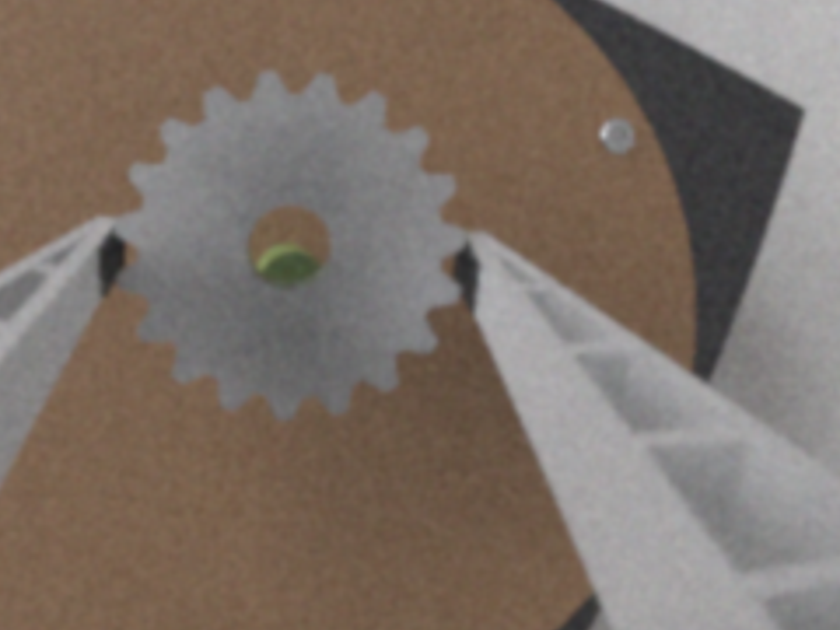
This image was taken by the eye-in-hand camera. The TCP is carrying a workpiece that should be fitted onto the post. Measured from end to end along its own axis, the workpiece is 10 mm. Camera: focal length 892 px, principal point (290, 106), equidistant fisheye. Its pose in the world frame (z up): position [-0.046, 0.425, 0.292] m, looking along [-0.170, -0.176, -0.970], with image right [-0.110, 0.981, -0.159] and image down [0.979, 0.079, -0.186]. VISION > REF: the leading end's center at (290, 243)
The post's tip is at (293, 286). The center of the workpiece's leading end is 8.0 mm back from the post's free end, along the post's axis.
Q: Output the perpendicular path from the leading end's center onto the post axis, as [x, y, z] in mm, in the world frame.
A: [7.1, 1.7, -0.9]
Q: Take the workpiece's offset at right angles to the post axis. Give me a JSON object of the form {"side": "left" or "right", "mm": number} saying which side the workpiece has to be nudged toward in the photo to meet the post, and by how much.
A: {"side": "right", "mm": 1.0}
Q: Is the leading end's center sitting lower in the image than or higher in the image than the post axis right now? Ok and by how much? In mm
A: 7.3 mm higher
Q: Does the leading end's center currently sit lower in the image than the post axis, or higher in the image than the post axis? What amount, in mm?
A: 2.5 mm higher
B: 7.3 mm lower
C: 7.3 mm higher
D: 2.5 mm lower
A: C
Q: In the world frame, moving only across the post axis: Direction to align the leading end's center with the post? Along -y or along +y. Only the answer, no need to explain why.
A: +y
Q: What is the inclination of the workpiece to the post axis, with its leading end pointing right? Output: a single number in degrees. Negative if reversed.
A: 3.4
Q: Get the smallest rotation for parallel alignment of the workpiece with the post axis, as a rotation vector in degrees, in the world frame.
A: [-3, -1, 0]
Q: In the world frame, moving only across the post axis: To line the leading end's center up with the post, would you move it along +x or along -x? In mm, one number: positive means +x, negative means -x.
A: 7.1
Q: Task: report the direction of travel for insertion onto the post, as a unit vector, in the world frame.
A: [-0.07, -0.22, -0.97]
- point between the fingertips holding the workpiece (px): (289, 250)
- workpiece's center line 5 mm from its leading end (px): (290, 245)
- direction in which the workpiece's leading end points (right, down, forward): [0.00, 0.08, 1.00]
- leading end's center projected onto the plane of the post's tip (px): (287, 240)
